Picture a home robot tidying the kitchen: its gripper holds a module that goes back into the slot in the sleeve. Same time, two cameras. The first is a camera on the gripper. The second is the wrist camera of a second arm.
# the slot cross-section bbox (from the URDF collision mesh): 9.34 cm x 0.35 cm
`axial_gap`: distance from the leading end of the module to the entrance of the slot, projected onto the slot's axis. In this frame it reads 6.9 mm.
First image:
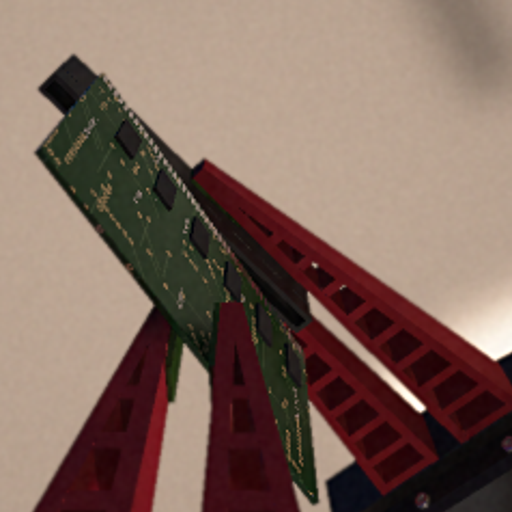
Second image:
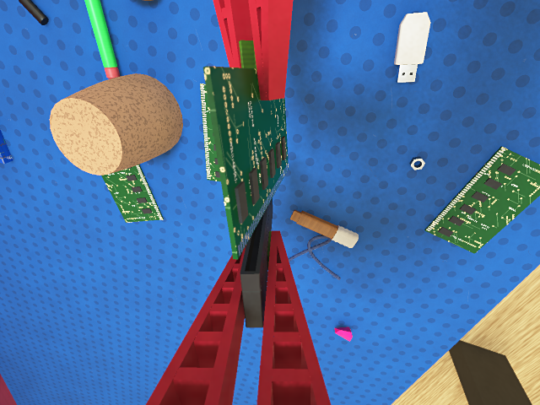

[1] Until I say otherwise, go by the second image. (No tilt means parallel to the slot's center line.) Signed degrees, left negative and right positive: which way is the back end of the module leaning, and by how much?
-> -1.9°
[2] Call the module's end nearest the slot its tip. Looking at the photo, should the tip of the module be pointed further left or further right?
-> It should be pointed further left.
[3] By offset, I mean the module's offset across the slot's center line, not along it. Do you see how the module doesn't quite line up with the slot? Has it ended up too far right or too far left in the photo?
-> It's ended up too far right.
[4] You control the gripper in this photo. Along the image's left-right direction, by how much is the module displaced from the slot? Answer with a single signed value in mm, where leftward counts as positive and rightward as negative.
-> -4 mm
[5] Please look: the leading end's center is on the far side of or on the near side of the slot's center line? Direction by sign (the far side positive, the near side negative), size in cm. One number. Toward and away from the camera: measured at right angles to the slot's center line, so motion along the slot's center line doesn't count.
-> -0.5
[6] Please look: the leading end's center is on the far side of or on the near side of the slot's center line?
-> near side
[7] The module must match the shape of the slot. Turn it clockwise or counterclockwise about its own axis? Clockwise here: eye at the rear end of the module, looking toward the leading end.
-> counterclockwise
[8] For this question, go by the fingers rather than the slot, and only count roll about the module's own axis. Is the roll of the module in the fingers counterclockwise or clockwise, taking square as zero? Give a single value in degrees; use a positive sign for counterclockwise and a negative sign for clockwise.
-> 31.1
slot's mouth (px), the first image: (184, 212)
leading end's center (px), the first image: (209, 224)
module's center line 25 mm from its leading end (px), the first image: (202, 273)
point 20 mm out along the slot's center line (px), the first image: (178, 246)
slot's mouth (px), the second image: (260, 209)
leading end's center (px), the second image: (269, 199)
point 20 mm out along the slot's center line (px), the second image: (258, 169)
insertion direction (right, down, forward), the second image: [0.04, 0.91, 0.41]
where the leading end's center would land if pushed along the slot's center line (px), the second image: (270, 213)
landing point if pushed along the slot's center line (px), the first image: (210, 213)
